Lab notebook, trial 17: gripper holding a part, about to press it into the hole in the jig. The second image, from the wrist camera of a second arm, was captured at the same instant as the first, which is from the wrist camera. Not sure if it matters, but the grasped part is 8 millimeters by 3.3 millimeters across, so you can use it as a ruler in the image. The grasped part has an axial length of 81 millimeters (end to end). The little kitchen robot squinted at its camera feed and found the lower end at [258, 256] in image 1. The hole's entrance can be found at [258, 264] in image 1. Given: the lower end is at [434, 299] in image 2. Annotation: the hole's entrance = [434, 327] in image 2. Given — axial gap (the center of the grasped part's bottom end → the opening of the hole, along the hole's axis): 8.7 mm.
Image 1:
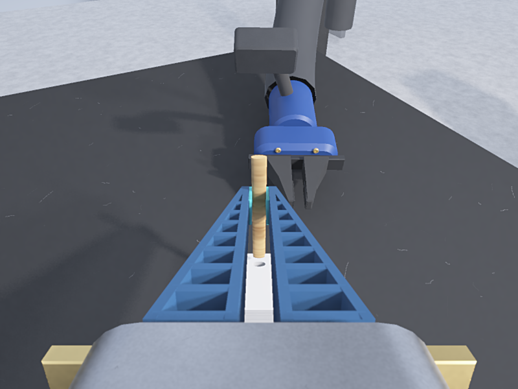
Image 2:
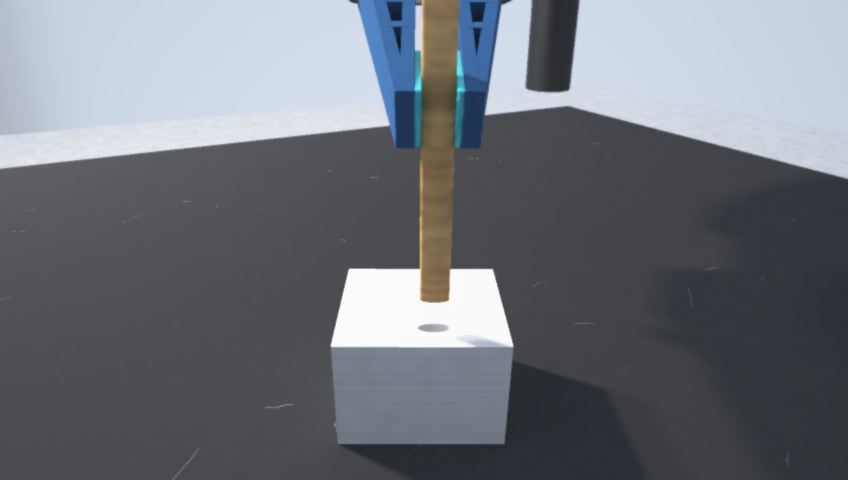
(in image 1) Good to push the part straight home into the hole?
Yes. It's lined up and straight, so push it straight in.
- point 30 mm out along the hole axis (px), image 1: [258, 234]
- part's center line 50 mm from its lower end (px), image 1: [258, 201]
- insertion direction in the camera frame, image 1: [0.00, 0.74, 0.67]
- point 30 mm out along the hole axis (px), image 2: [436, 227]
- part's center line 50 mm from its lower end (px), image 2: [438, 112]
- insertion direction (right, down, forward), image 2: [-0.01, 0.91, 0.42]
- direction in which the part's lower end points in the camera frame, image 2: [-0.01, 0.91, 0.42]
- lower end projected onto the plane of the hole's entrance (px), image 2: [433, 327]
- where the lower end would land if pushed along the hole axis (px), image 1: [258, 264]
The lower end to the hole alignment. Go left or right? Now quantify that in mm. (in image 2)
0 mm
